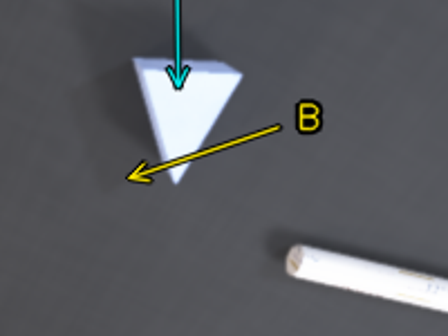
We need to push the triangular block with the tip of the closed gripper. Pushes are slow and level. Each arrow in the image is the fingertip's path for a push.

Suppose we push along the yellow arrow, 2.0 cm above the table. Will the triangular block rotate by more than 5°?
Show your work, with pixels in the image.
The push goes from (278, 127) to (130, 177).
In the image, it goes mostly left.
The center of mass is at (179, 103).
The push's line passes below the center of mass.
Pushing left, below the center of mass, turns it clockwise.
Answer: Yes.
